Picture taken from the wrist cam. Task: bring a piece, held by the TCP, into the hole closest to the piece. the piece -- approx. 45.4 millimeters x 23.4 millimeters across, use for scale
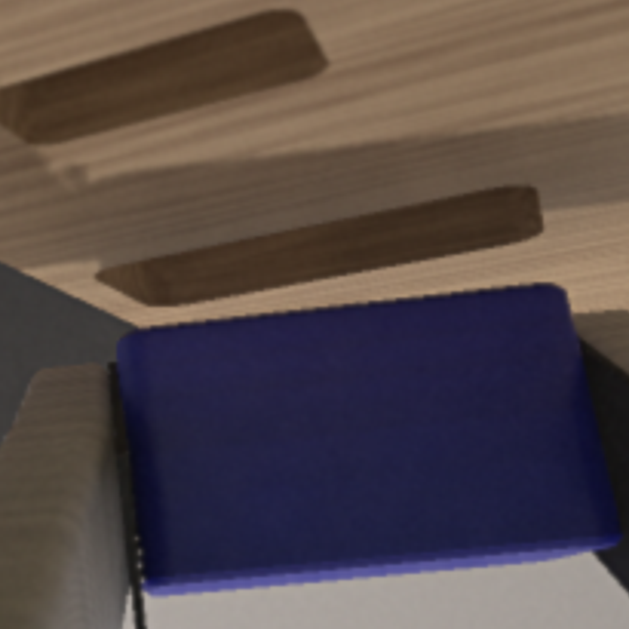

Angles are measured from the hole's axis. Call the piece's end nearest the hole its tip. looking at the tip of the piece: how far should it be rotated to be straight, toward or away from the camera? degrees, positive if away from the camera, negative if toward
-3°

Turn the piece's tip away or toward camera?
toward
